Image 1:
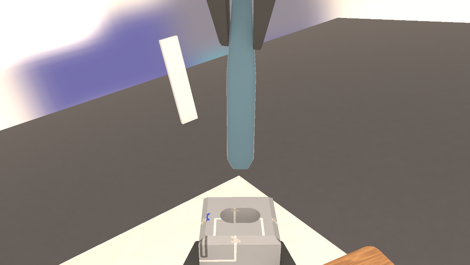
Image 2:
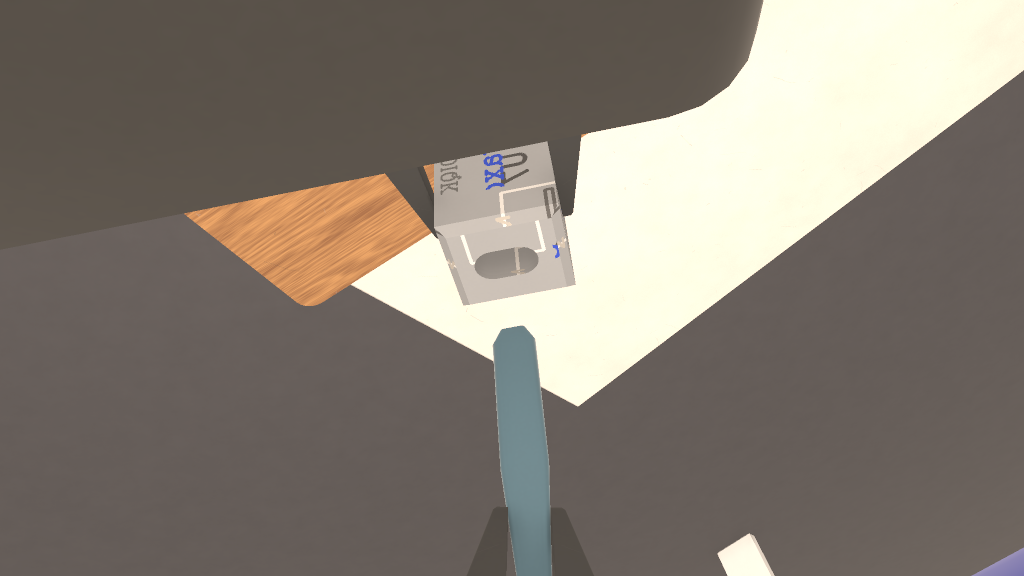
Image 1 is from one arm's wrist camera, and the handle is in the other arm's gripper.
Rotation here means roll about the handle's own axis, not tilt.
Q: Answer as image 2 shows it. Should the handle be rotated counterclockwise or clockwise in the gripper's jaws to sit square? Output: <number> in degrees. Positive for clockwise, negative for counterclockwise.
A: 11
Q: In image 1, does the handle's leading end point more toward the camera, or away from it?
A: Away
